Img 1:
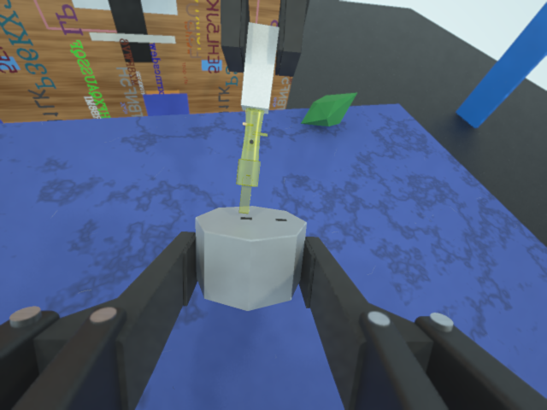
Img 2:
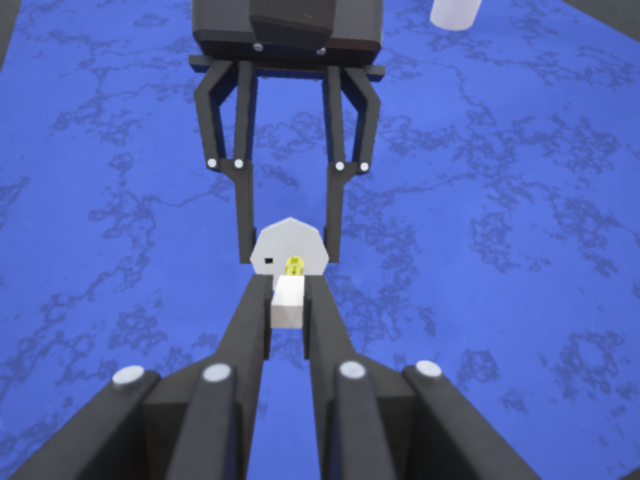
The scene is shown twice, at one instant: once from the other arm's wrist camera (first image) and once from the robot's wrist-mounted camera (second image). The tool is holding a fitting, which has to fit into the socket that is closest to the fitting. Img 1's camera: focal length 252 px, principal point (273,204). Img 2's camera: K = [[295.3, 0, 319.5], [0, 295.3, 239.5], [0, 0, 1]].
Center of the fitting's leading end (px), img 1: (243,213)
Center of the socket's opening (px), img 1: (246,218)
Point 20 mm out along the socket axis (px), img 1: (248,171)
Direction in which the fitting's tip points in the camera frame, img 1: [-0.12, 0.99, 0.12]
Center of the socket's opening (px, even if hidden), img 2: (294,260)
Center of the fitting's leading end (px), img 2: (296,257)
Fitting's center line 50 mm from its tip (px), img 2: (290,292)
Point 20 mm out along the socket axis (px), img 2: (294,268)
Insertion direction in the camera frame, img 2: [-0.10, -0.13, 0.99]
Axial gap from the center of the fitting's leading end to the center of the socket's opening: 3 mm
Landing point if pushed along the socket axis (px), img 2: (296,256)
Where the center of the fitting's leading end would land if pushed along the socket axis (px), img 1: (243,220)
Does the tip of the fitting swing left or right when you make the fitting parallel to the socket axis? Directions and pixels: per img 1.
Right
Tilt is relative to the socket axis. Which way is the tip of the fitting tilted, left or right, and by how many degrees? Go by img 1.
Left, 3.8 degrees
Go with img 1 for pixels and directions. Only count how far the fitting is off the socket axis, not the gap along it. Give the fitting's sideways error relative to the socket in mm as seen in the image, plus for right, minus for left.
-1 mm
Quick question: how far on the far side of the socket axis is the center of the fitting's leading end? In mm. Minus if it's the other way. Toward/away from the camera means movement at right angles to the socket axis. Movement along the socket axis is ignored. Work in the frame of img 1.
-3
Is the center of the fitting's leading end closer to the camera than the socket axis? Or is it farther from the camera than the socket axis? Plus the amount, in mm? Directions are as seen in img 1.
Closer, 3 mm
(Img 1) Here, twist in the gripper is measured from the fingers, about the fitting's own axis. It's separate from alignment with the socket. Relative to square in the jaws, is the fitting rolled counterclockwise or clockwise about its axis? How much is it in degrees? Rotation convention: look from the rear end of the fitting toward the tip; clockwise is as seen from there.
Unclear from this view: probably between 13.0° clockwise and 24.0° counterclockwise. A closer look or another angle would help.
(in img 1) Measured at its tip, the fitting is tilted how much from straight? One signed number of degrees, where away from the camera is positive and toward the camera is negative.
-6.7°
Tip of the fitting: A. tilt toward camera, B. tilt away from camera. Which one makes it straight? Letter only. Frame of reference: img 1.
B
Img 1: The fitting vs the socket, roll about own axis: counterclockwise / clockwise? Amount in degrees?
Can't tell exactly from this view: somewhere between 18.0° clockwise and 19.0° counterclockwise. A closer look or another angle would help.
